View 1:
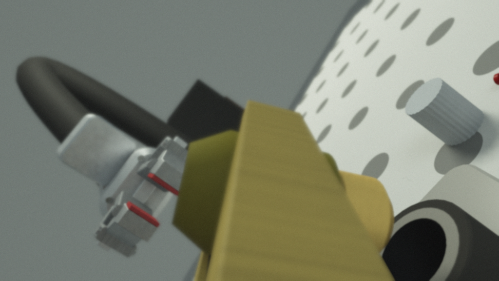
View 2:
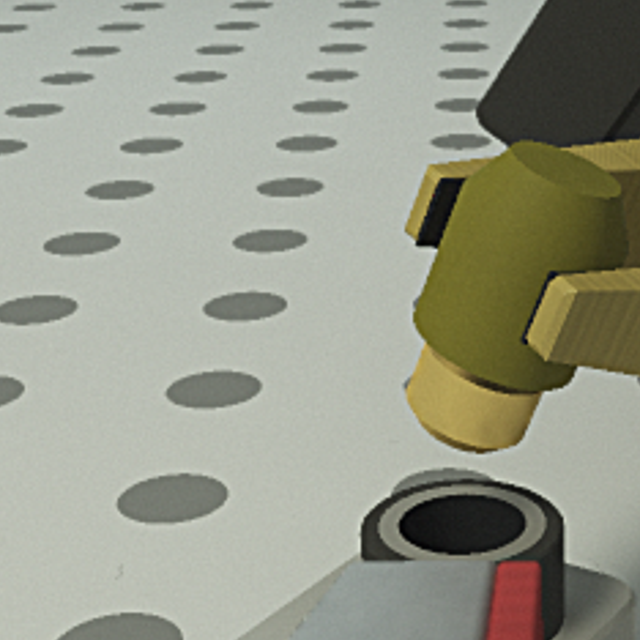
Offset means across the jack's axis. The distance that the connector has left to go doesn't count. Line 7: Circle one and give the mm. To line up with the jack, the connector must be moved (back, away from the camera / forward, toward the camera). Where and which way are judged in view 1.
Back, away from the camera, 3.5 mm

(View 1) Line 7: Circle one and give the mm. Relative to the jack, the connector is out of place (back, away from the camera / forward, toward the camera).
Forward, toward the camera, 3.5 mm

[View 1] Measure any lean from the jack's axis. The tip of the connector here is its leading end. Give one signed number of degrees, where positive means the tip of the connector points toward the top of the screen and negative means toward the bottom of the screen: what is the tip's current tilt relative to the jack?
22

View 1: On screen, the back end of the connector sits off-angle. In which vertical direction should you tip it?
Up

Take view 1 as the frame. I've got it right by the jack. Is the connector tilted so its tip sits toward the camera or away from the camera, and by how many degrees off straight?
Tip away from the camera, 4°

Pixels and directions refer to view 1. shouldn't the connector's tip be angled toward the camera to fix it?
yes

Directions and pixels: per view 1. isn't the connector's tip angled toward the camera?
no
